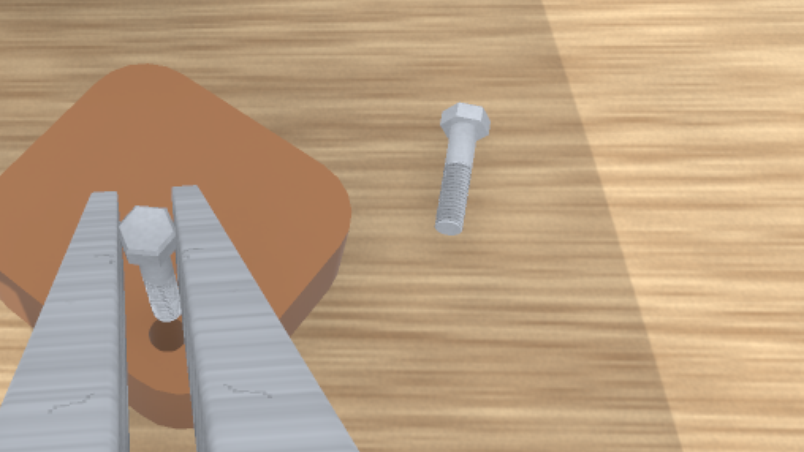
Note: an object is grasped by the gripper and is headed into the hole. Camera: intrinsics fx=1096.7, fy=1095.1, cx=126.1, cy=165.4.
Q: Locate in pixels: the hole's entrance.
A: (167, 334)

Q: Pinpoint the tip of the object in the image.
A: (167, 308)

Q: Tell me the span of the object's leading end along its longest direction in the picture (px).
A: 30

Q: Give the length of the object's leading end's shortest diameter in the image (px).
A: 27

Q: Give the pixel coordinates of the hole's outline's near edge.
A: (168, 351)

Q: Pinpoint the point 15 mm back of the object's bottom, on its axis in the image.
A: (155, 263)

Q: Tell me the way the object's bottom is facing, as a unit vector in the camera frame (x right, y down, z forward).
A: [0.15, 0.55, 0.82]

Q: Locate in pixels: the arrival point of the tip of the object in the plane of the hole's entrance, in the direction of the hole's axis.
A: (167, 311)

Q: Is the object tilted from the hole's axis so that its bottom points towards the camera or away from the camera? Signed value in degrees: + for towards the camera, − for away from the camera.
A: 2.4

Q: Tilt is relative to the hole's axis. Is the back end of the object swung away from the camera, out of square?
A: Yes

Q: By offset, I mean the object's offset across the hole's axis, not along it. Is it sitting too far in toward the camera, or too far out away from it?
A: Too far out away from it

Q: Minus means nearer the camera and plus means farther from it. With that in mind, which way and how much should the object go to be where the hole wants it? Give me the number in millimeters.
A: -4 mm
